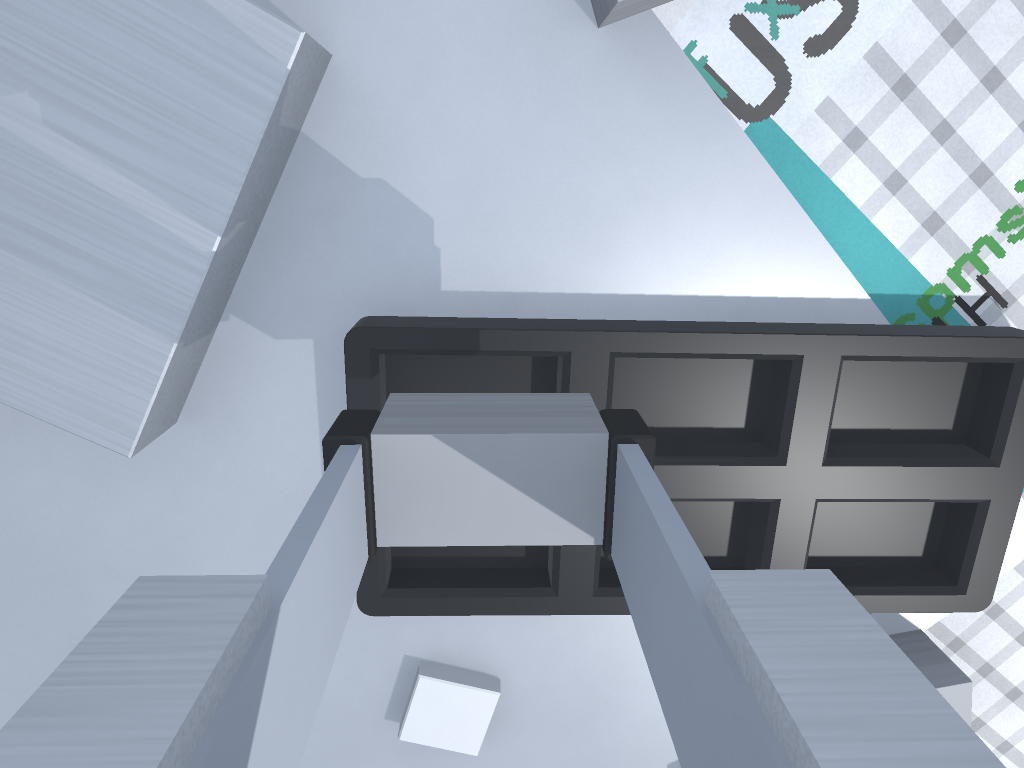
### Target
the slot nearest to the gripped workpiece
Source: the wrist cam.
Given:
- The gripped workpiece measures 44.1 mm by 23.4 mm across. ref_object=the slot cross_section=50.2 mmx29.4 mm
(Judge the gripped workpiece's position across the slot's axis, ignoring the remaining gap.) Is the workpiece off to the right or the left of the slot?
It's off to the right.
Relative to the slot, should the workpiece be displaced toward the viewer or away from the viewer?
Away from the viewer
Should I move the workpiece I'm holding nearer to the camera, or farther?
I should move it farther.
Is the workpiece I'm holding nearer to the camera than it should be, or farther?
It's nearer than it should be.
